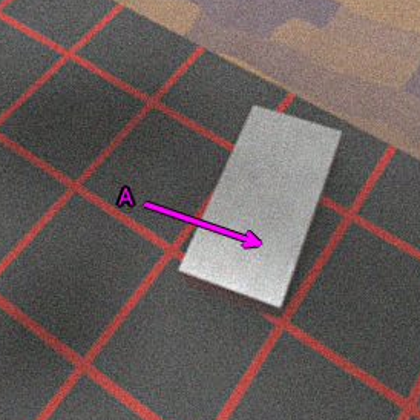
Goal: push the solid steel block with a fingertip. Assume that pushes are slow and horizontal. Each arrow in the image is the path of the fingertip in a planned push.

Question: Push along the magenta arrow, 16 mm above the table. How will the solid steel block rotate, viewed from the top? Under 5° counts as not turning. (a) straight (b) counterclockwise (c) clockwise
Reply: b
